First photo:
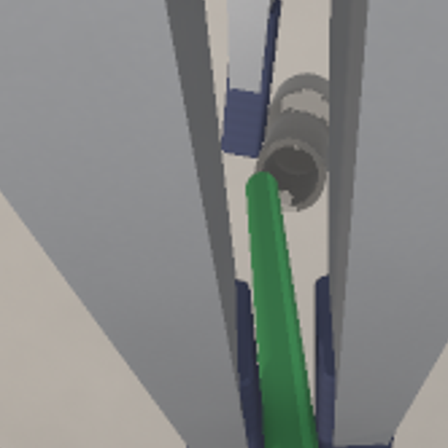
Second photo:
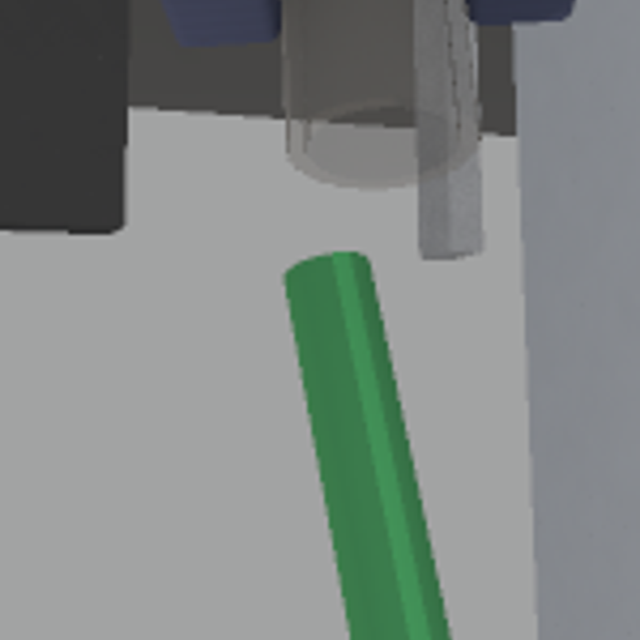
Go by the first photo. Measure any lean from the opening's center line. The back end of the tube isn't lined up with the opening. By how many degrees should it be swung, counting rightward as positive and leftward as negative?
-7°
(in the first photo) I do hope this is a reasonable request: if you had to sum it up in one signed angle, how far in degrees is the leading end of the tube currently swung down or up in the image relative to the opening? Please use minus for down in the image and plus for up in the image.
+5°
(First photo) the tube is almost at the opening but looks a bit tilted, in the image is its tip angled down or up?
its tip is angled up.
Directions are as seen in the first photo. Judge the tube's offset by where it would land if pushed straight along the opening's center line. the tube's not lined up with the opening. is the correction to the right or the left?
to the right
